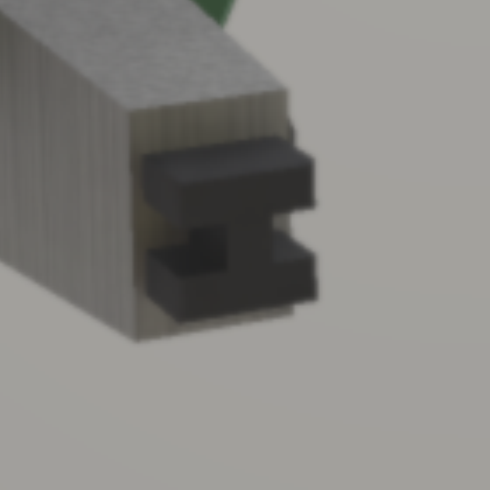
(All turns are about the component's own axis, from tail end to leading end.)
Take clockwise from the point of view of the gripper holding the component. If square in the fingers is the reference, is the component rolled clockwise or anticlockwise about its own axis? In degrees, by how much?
22° clockwise

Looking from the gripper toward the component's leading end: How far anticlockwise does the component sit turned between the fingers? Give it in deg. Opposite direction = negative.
-22
